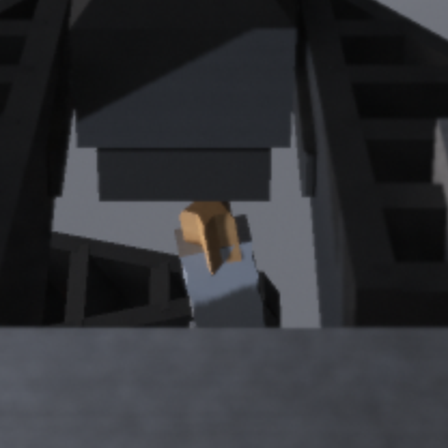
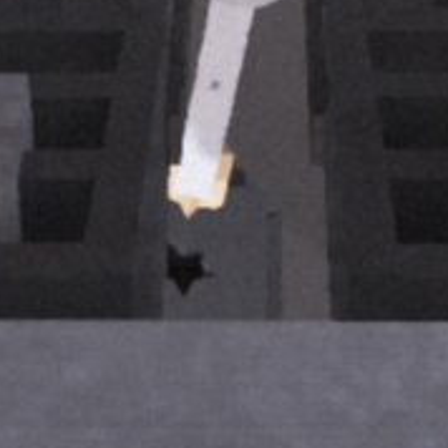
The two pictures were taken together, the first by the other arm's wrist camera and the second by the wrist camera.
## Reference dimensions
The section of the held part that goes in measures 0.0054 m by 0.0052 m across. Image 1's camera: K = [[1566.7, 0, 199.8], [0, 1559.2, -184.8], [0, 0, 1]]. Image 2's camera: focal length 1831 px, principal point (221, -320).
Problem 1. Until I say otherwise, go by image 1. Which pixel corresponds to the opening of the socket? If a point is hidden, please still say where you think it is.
(185, 140)

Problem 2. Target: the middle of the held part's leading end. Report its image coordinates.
(207, 205)

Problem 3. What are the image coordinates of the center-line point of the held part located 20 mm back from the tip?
(227, 309)

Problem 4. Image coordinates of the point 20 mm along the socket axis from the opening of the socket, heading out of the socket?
(186, 280)

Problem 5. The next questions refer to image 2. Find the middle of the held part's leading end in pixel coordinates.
(192, 193)

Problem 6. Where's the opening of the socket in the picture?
(184, 264)

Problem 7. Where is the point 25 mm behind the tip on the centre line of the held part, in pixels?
(229, 18)

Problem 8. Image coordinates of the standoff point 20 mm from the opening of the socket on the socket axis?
(175, 162)

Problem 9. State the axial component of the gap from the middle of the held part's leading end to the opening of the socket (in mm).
10.0 mm

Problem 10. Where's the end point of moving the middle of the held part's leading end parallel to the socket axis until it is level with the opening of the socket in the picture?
(195, 243)

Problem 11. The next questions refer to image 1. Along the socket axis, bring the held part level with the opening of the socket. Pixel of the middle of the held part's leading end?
(207, 132)

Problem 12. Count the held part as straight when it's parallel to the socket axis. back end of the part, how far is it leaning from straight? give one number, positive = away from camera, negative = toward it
+9°

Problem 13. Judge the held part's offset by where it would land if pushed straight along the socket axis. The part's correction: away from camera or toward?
Toward the camera.

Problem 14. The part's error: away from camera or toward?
Away from the camera.

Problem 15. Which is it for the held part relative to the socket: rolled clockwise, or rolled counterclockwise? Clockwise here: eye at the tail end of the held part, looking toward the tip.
clockwise

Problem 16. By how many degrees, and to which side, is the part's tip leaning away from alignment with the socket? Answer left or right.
7 degrees, left

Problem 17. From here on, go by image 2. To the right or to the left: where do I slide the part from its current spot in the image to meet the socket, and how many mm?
To the left, 1.2 mm
